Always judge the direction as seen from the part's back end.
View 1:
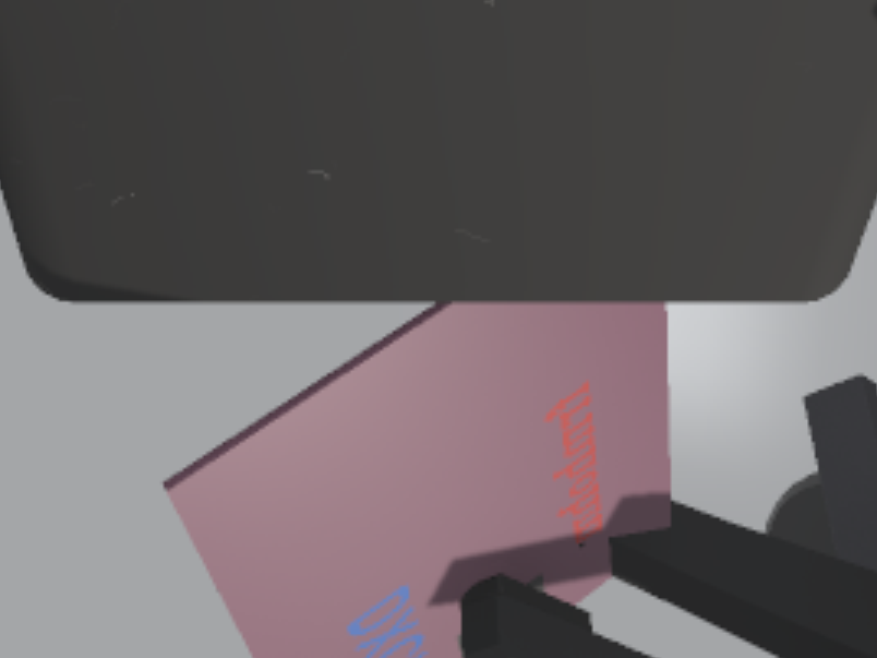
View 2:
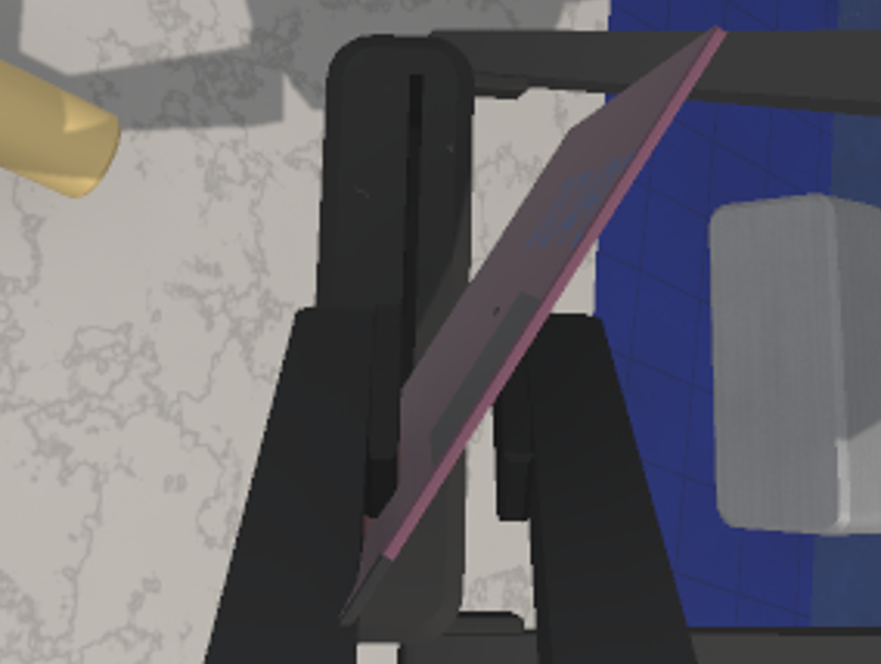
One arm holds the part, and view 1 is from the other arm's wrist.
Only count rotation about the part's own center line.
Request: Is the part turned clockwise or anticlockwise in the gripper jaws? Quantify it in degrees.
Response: Clockwise, 32°
